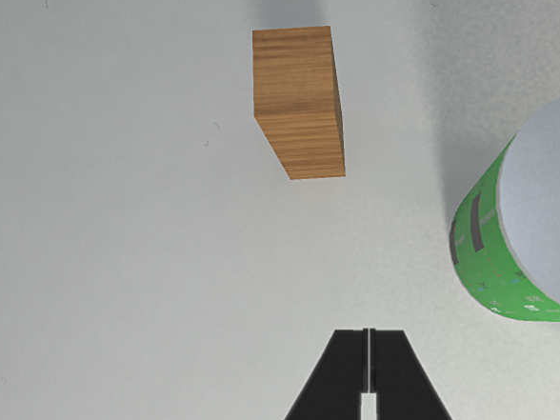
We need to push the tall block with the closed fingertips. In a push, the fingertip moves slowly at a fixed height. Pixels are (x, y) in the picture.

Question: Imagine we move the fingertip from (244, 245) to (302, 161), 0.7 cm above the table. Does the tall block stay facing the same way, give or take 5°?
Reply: Yes

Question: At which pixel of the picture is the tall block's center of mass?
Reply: (306, 116)
